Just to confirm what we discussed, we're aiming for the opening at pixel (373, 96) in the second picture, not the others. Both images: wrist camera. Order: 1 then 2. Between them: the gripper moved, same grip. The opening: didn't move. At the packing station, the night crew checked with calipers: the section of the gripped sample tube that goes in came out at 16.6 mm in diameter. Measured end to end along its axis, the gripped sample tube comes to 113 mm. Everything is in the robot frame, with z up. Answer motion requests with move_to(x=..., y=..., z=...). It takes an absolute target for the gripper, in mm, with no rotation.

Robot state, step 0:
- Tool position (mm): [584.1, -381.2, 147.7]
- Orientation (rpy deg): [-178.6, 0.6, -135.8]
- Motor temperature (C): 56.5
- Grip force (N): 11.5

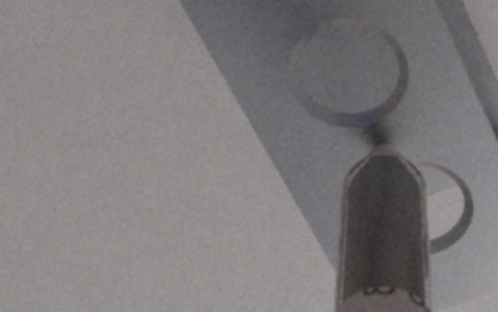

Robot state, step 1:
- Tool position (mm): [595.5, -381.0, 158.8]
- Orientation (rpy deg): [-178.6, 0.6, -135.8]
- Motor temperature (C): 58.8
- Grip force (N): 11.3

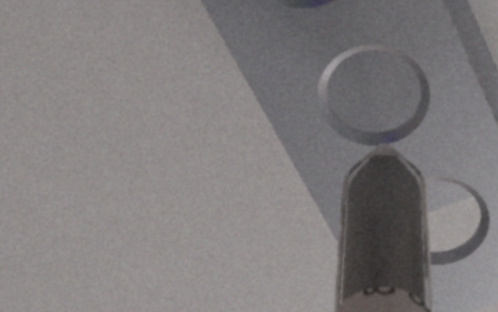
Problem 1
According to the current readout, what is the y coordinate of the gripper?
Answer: -381.0

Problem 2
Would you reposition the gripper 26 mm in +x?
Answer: move_to(x=621.5, y=-381.0, z=158.8)
